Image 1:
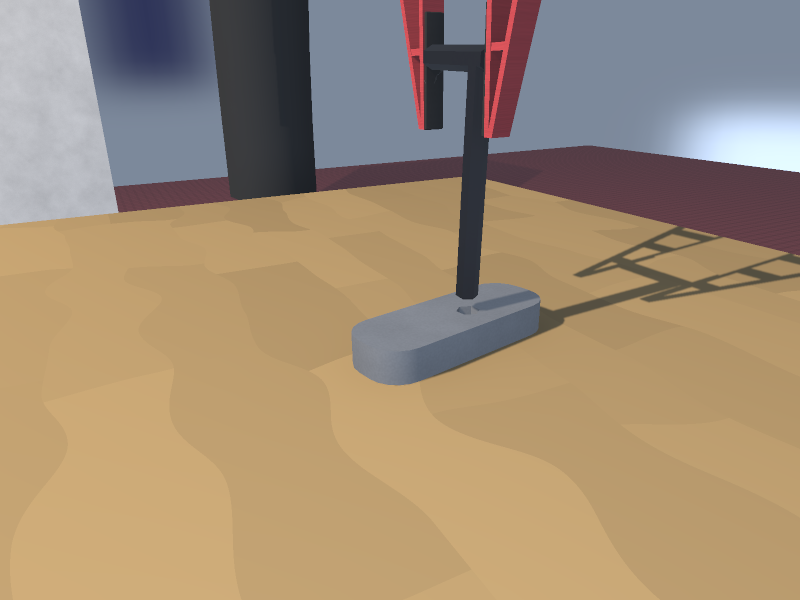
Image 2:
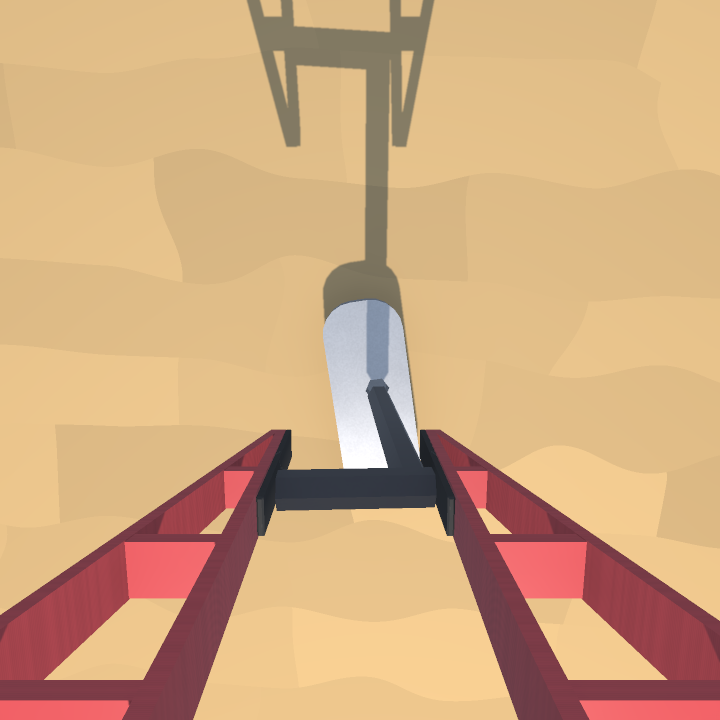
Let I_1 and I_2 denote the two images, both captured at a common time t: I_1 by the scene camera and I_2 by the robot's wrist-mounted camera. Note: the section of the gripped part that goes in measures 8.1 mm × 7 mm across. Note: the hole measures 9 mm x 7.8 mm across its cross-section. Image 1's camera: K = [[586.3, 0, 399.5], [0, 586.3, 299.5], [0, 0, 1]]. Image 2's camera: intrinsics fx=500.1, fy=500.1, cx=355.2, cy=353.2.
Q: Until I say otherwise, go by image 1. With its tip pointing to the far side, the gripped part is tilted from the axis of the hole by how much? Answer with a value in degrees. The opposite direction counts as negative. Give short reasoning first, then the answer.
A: If it were straight, the gripped part would be seen about 69° from end-on
It's seen about 67° from end-on
Its tail end leans 69 - 67 = 2° to the near side, so its tip points to the far side
So: 2
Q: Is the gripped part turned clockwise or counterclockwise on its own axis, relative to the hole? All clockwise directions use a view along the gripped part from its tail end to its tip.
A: Clockwise
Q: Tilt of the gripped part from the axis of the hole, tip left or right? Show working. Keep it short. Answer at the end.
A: Tip at (466, 296)
50 mm back along its center line: (475, 155)
If it were straight, that would be at (470, 154)
The difference has a component of 4.8 px right
At about 3.07 px/mm, that's 4.8 / 3.07 = 1.6 mm
Its tail end leans asin(1.6 / 50) = 2° that way, so its tip points left
So: Left
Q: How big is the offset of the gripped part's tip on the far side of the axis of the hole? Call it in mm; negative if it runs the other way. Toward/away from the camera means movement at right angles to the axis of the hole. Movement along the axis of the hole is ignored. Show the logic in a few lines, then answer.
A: Image 1: tip at (466, 296), hole at (468, 310)
Image 2: tip at (378, 395), hole at (377, 389)
Let g be the gap along the axis, d the offset away from image 1's camera, and s the offset to the right in image 1
s ≈ -0.6 mm
In image 1 it looks 5.1 mm out along the axis: 0.93 g + 0.37 d = 5.1
In image 2 it looks 2.2 mm out along the axis: 0.23 g - 0.72 d - 0.65 s = 2.2
Solving: g = 5.8 mm, d = -0.7 mm
So: -0.7
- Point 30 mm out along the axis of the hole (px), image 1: (470, 230)
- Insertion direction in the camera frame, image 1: [0.01, 0.93, 0.36]
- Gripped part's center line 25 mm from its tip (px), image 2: (385, 414)
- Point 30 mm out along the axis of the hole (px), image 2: (381, 411)
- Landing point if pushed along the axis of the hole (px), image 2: (377, 391)
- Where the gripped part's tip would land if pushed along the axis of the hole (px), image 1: (466, 310)
